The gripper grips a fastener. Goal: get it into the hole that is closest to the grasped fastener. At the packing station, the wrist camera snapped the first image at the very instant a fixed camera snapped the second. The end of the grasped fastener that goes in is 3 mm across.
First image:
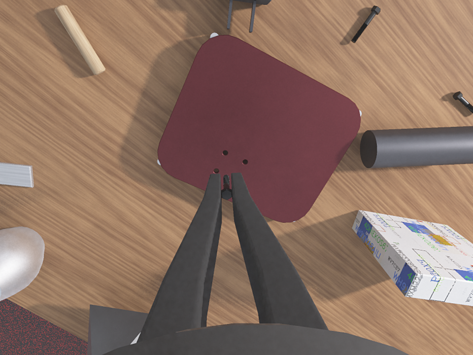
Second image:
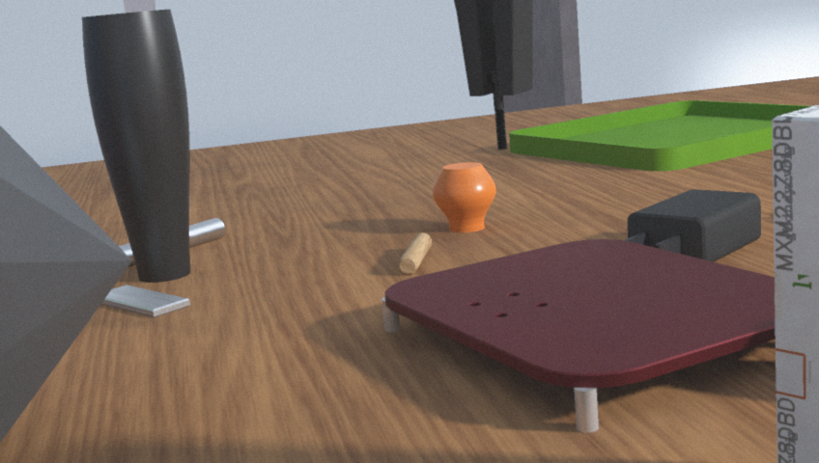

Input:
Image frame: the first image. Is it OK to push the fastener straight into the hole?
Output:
Yes. It's lined up and straight, so slide it straight in.
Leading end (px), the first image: (226, 177)
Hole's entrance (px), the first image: (225, 153)
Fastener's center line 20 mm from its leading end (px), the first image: (226, 193)
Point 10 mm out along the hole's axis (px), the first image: (225, 157)
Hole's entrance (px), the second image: (513, 294)
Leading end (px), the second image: (502, 149)
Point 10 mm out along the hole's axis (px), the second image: (511, 261)
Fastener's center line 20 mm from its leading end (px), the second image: (496, 77)
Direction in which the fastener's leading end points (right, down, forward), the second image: [0.10, 0.97, 0.22]
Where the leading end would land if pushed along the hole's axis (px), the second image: (512, 294)
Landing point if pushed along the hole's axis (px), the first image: (224, 153)
